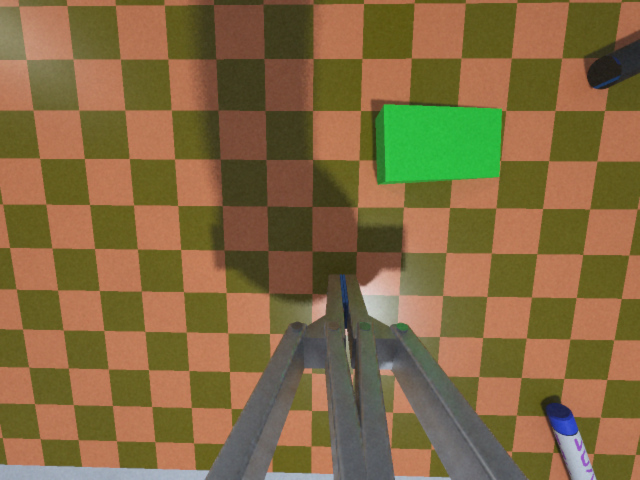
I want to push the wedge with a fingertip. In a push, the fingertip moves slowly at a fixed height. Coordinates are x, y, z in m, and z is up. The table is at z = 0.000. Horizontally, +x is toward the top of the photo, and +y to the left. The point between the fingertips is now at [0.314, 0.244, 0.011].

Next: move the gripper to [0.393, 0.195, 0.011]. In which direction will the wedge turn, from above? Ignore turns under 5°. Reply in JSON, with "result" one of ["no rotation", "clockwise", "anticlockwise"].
{"result": "no rotation"}
